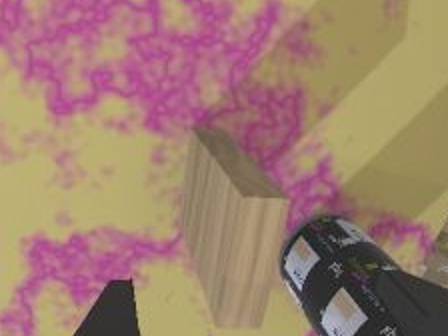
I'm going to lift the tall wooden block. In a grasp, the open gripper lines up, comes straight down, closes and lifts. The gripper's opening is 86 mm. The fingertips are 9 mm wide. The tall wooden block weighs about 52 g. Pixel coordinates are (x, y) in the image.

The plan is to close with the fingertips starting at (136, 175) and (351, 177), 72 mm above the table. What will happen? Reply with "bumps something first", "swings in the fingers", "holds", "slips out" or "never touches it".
holds
